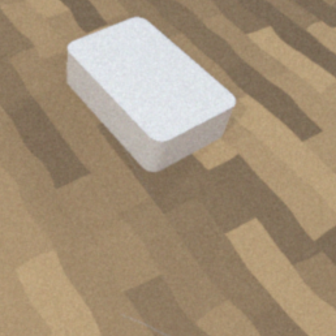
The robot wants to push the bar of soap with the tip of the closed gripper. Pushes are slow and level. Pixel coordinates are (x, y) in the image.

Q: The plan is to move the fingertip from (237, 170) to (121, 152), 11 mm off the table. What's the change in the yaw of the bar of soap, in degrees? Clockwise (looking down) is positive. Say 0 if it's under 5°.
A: 25
